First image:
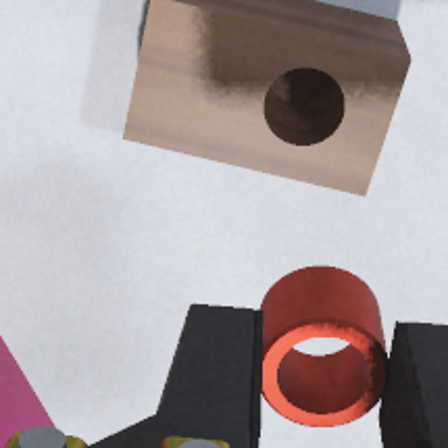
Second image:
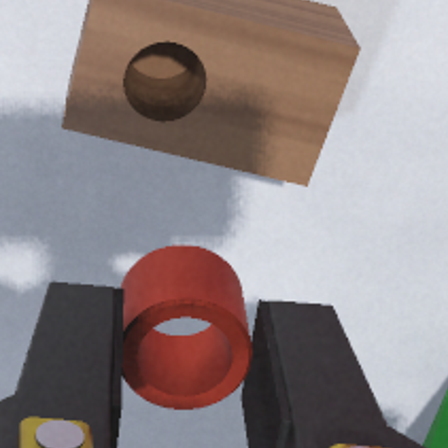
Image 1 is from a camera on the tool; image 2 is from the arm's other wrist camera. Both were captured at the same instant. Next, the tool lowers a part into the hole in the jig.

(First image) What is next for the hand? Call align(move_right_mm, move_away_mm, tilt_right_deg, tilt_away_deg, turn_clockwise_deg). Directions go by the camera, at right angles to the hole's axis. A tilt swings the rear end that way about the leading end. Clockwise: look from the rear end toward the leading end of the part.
align(0.1, 0.1, 0, 0, 0)
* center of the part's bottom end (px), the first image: (319, 319)
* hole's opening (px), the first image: (304, 107)
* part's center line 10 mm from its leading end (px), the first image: (321, 359)
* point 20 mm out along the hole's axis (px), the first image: (306, 143)
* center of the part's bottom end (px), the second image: (180, 299)
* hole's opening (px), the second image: (164, 82)
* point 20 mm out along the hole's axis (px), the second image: (167, 118)
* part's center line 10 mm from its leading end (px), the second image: (183, 340)
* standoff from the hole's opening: 85.9 mm
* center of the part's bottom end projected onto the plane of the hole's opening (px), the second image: (165, 82)
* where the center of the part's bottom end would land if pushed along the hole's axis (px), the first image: (303, 107)
